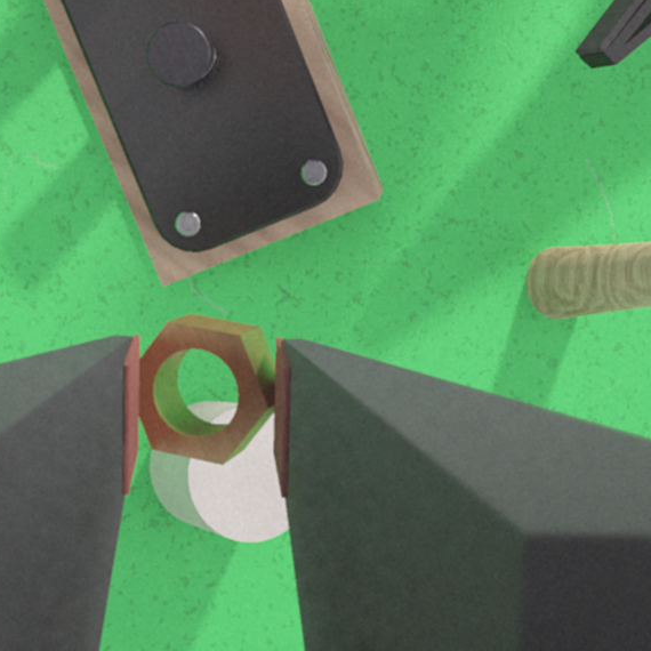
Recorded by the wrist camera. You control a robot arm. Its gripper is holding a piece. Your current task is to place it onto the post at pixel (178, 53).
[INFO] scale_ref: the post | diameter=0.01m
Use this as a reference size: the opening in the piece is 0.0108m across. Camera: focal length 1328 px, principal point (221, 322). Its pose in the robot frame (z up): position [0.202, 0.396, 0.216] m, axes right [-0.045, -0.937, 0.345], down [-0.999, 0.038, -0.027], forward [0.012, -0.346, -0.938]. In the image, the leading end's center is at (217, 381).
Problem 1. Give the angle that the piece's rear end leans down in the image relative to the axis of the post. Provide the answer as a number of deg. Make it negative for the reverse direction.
-0.9

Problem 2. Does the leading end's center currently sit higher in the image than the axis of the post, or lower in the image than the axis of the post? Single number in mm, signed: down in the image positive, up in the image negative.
42.6

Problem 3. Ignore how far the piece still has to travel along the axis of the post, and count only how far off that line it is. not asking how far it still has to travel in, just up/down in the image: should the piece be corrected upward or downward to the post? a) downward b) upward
b

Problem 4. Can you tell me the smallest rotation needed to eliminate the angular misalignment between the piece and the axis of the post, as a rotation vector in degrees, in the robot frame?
[15, -1, 3]

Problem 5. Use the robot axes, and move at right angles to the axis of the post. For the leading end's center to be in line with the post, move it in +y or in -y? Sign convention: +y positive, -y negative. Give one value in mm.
8.0

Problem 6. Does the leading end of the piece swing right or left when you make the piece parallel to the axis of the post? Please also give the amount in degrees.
Left, 15.4°

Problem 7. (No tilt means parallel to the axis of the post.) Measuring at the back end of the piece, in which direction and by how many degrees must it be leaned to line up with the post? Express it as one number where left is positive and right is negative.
-15.4°

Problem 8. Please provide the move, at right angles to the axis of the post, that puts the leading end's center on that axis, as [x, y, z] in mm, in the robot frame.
[42.4, 8.0, 3.7]

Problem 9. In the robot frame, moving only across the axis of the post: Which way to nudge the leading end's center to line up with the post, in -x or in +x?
+x

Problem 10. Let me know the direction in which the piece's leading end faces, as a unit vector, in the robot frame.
[0.12, -0.63, -0.77]

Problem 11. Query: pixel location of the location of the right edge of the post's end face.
(210, 53)

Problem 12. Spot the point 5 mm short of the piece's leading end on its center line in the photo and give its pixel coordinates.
(204, 388)

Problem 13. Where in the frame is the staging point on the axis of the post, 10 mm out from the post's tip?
(171, 50)

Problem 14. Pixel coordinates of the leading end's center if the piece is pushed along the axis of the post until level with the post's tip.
(232, 335)
